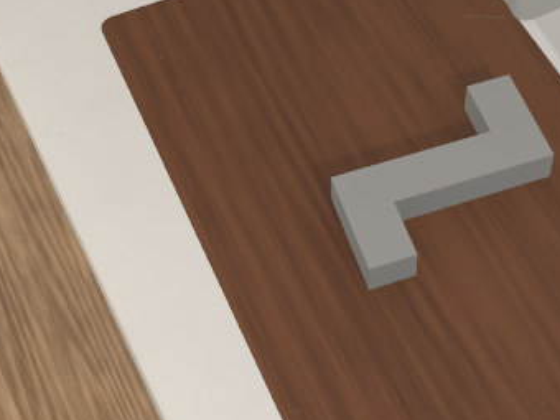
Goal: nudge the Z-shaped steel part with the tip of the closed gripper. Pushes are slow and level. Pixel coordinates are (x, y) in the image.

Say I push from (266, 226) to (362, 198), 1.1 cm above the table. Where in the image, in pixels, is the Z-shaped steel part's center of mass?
(442, 176)

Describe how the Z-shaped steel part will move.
It slides along with almost no turn.
